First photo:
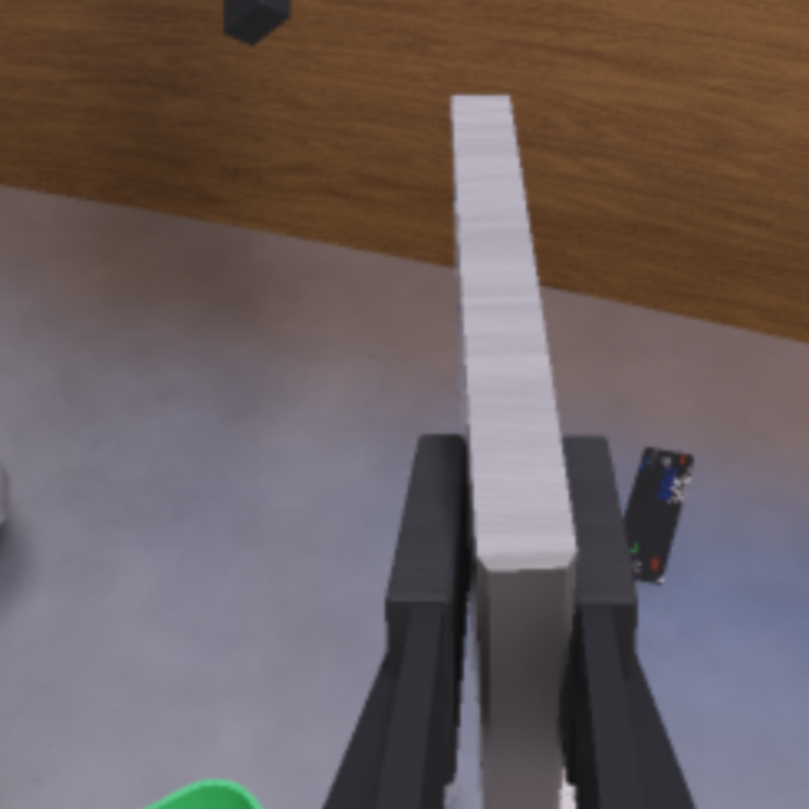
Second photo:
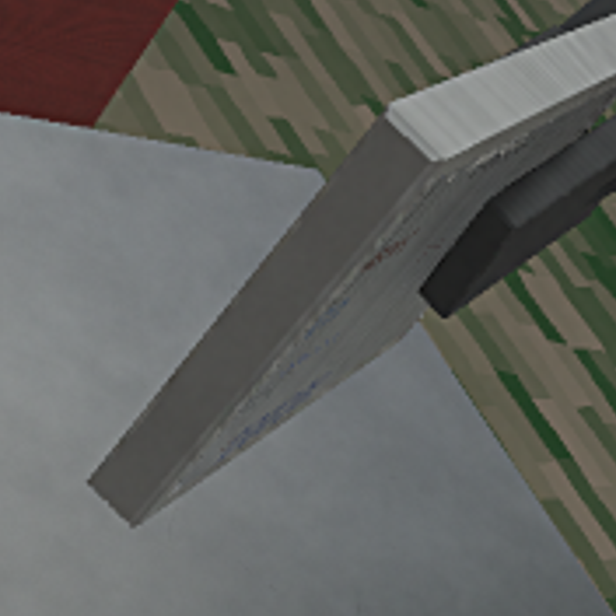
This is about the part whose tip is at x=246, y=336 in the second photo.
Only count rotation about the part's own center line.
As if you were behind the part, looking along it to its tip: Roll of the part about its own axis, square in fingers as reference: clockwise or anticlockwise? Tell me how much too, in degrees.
0°
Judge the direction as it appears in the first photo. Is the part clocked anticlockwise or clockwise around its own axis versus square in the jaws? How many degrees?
0°
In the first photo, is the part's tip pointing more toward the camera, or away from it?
away
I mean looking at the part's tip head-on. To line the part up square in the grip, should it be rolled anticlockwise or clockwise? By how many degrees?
0°
